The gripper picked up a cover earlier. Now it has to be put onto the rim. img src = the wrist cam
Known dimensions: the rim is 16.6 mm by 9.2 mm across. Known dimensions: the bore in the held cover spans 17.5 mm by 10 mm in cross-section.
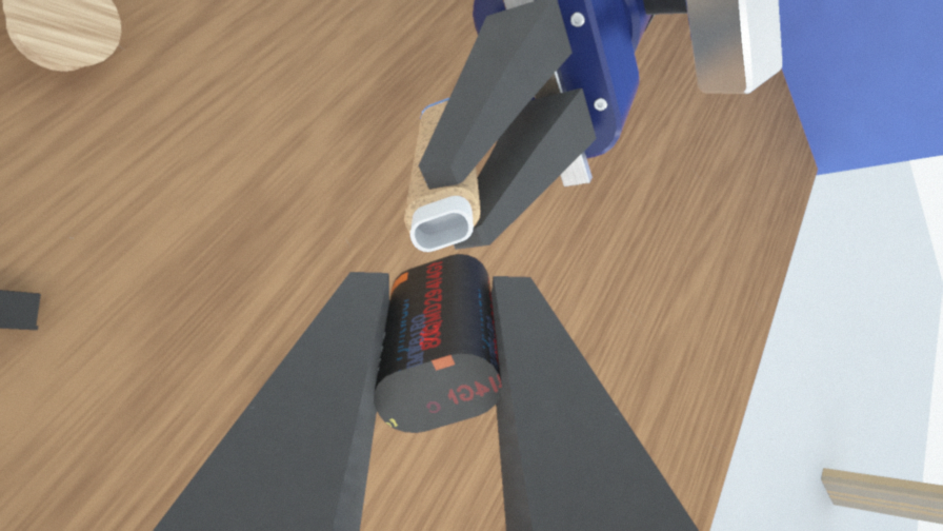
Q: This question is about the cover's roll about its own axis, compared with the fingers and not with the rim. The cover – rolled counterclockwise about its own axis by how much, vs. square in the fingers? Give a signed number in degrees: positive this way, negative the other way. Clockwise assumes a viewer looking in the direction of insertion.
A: 22.4
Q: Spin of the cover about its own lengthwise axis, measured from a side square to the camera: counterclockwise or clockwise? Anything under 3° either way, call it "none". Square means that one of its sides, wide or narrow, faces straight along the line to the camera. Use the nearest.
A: counterclockwise
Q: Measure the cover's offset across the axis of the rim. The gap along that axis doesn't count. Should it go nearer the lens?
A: No
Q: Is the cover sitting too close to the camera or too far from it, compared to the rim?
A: Too close
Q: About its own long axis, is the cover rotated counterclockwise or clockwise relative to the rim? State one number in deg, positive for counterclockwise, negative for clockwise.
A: 0.0
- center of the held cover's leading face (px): [440, 287]
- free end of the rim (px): [441, 231]
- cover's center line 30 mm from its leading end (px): [437, 381]
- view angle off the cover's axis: 29.7°
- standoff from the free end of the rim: 40.3 mm
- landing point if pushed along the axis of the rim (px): [443, 209]
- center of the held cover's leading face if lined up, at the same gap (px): [438, 313]
